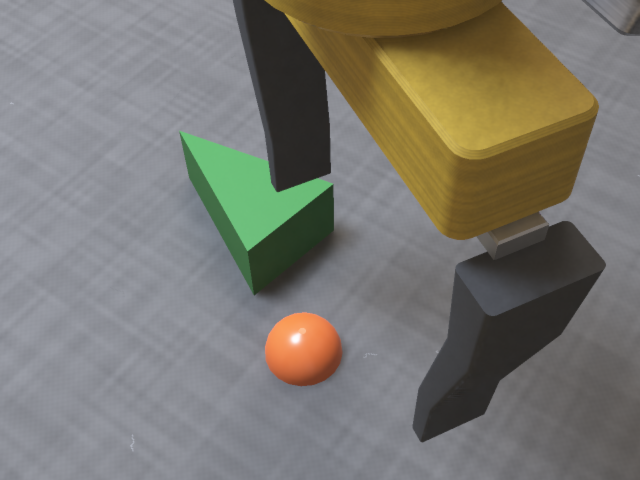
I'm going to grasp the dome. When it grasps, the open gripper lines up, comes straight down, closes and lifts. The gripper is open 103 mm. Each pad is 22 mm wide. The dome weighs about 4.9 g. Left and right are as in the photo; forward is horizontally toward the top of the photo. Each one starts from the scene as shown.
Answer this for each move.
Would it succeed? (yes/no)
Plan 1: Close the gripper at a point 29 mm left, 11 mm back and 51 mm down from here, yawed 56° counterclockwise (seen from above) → no
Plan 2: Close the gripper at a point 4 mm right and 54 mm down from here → no
